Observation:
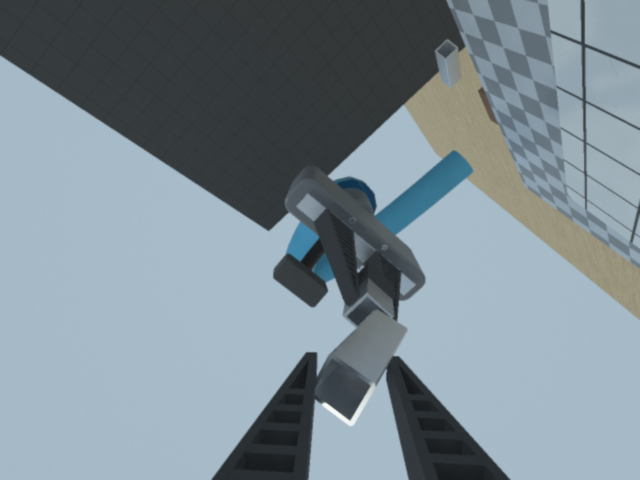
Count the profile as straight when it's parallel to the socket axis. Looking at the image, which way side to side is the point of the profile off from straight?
Right

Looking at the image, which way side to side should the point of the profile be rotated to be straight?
Left

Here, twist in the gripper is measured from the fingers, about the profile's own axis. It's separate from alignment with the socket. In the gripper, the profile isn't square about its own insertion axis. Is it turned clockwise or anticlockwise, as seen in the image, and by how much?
clockwise, 25°

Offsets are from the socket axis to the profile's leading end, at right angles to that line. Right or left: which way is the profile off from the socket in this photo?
It's off to the right.

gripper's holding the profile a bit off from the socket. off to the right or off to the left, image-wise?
to the right

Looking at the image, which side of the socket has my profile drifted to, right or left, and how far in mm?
Right, 6.7 mm

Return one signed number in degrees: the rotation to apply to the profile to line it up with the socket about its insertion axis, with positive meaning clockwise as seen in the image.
17

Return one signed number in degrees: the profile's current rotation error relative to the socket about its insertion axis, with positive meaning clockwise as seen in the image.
-17

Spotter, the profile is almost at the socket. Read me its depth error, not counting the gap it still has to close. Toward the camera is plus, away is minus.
+15.2 mm

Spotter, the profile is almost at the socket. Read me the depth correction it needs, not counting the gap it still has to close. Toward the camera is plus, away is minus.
-15.2 mm

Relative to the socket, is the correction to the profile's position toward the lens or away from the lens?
Away from the lens

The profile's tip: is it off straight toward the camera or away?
Away, by 12°.

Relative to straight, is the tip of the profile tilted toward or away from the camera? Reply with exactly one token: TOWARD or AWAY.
AWAY
